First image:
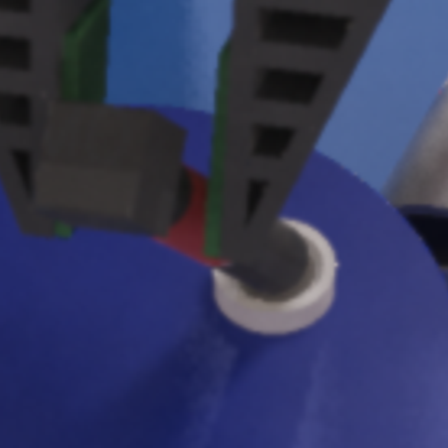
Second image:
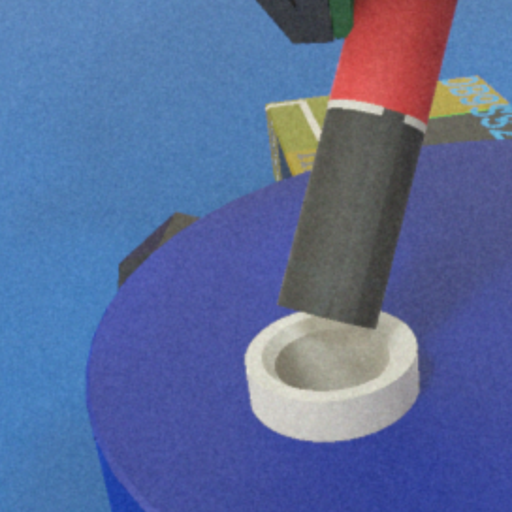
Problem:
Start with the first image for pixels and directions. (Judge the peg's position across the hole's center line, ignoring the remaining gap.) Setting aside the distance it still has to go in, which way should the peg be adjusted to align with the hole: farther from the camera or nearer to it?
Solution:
Farther
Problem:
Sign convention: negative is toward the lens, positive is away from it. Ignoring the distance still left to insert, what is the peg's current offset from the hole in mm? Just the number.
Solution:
-1.2
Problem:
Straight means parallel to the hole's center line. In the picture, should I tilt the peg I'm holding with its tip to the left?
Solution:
Yes
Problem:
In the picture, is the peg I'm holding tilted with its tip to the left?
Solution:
No
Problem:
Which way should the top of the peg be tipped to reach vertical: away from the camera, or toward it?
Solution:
away
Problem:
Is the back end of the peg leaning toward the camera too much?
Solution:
Yes
